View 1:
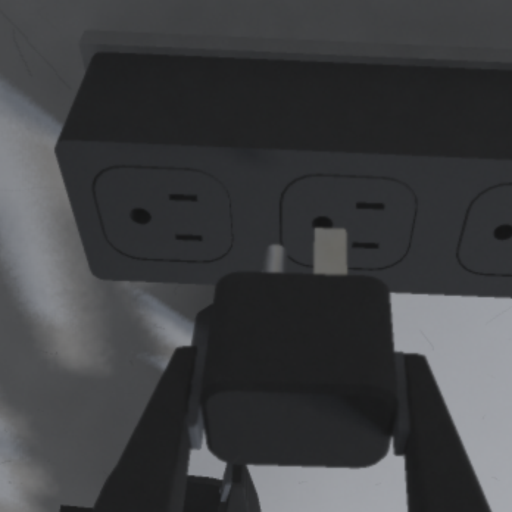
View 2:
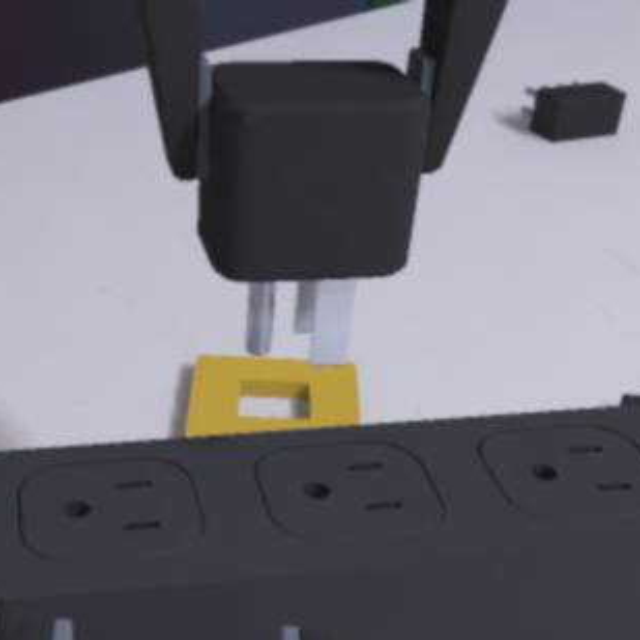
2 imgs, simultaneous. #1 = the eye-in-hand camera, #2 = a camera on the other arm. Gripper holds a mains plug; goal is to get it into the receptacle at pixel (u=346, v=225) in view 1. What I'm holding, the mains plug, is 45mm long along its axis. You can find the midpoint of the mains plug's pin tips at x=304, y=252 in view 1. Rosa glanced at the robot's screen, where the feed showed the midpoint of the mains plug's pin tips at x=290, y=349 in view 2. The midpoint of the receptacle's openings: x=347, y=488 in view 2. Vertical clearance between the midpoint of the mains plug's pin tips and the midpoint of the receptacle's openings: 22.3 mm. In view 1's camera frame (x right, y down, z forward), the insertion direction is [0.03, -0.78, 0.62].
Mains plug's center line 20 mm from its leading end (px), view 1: x=301, y=324
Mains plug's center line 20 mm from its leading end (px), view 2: x=300, y=238
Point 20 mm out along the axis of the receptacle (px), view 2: x=359, y=392
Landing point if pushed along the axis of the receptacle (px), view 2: x=281, y=455
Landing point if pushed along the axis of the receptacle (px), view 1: x=307, y=183
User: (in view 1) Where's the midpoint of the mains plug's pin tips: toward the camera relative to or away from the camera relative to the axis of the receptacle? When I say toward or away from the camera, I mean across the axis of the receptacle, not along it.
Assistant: Toward
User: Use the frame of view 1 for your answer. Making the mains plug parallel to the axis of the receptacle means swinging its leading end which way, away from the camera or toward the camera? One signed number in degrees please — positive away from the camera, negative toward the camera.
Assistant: -1.3
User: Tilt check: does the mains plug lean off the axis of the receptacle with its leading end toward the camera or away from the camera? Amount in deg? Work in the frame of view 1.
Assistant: Away, 1.3 degrees
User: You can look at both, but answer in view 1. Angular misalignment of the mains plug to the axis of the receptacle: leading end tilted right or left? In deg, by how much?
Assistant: Left, 0.9 degrees
